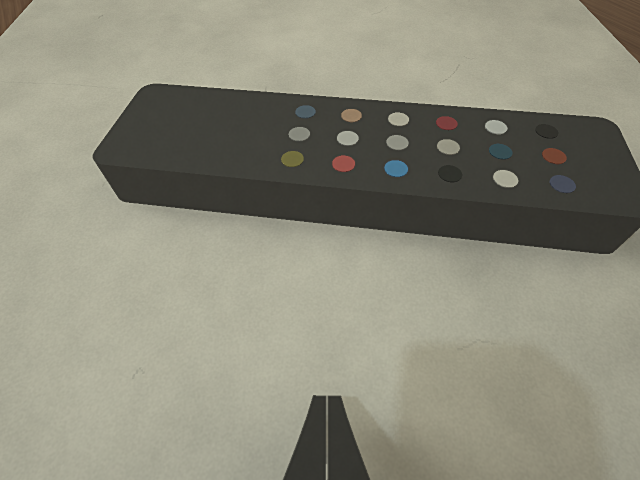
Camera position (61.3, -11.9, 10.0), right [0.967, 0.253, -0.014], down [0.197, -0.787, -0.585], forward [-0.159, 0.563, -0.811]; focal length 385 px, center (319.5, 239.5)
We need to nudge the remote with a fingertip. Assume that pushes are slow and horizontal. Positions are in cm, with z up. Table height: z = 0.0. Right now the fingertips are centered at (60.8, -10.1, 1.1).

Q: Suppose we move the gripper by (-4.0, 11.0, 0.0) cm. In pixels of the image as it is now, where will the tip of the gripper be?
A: (295, 93)

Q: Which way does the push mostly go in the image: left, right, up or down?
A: up

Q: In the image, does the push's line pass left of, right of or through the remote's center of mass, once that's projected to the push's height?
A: Left of it

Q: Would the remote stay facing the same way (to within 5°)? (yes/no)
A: no
